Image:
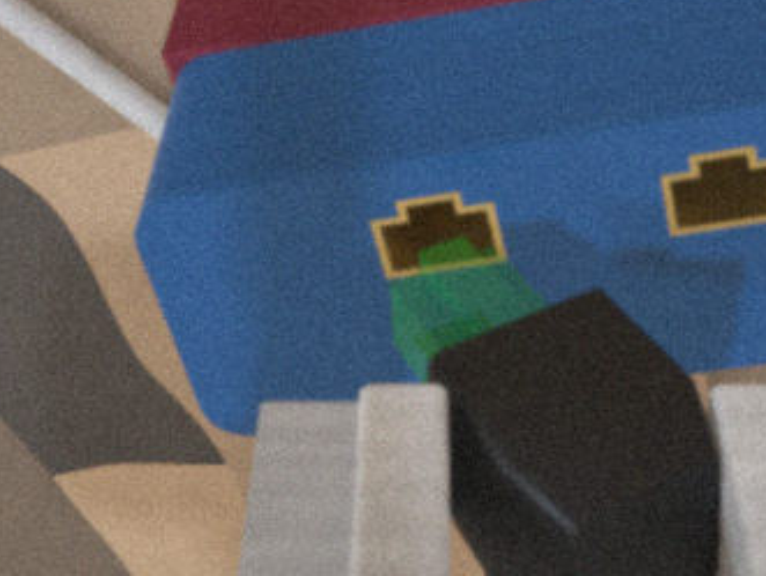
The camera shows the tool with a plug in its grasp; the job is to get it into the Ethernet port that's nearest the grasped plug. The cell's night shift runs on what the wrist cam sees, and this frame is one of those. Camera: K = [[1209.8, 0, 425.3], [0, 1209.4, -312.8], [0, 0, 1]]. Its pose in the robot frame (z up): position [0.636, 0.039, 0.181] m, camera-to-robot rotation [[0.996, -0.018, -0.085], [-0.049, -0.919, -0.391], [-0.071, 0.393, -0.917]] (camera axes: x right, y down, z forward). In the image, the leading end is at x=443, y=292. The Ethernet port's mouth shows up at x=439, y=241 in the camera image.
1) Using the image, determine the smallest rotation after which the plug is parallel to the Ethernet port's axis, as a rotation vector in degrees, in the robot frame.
[12, -27, -1]

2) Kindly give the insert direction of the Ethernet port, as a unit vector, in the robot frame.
[-0.07, -0.01, -1.00]

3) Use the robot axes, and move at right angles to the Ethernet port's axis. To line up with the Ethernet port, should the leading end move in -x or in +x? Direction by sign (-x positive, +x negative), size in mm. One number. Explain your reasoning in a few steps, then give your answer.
Move right ≈ -0.3 mm, along [1.00, -0.03, -0.07]
Move away from the camera ≈ 5.2 mm, along [-0.03, -1.00, 0.01]
x: -0.3 × 1.0 + 5.2 × -0.03 = -0.5 mm
So: +0.5

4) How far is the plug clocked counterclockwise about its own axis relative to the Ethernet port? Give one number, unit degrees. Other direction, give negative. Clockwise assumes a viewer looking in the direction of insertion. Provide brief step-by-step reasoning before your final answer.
Across its leading end, its midline runs from x=390, y=311 to x=493, y=273
Matched to the Ethernet port, that would run from x=392, y=321 to x=491, y=263
So it's rolled about 12° clockwise
So: -12

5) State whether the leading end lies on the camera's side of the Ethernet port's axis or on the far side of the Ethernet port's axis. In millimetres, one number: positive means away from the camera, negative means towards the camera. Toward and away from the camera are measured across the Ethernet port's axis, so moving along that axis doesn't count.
-5.2

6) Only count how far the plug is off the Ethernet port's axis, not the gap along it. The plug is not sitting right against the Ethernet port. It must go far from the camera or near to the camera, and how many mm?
Far from the camera, by 5.2 mm.

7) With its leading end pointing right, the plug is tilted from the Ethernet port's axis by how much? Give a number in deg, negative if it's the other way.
-26

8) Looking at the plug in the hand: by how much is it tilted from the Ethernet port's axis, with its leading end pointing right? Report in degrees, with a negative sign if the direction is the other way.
-26

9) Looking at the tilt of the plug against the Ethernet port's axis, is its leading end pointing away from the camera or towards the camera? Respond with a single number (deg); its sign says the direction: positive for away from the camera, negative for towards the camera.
+14

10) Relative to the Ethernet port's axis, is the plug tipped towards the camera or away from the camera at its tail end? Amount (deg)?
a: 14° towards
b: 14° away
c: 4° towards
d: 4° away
a
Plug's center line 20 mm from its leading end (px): x=548, y=423
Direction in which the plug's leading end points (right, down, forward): [-0.44, -0.12, 0.89]
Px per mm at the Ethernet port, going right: 9.0

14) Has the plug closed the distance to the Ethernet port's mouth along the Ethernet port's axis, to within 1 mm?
No
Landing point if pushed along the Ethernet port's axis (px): x=441, y=205
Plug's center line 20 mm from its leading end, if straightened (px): x=446, y=489
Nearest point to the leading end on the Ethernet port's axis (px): x=440, y=329
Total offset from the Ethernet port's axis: 5.3 mm
